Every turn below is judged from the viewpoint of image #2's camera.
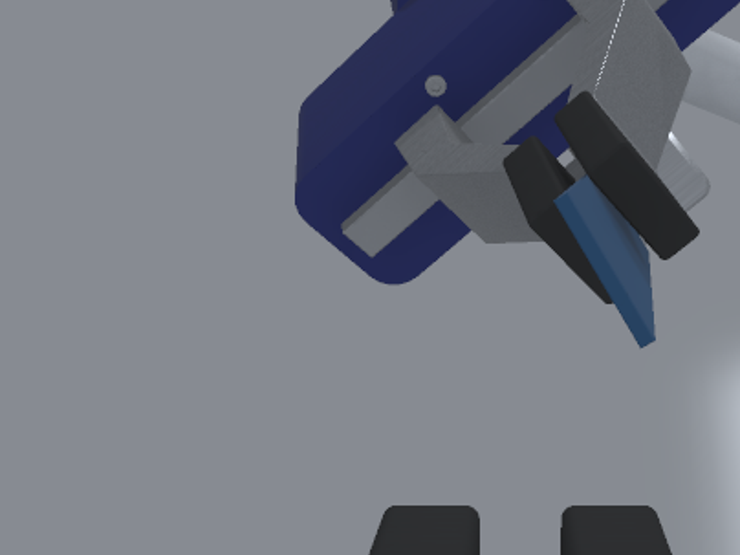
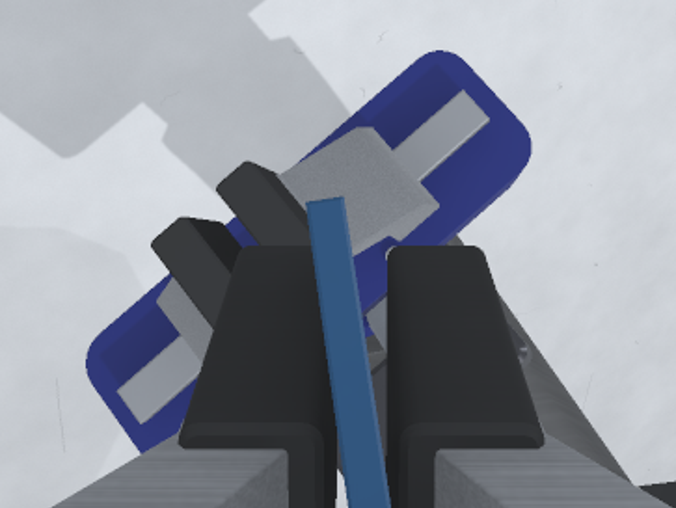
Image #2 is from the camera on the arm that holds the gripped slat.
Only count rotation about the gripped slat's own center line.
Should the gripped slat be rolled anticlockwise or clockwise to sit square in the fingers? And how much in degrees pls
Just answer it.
9 degrees clockwise
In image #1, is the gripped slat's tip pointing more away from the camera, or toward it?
toward
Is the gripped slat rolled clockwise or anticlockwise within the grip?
anticlockwise
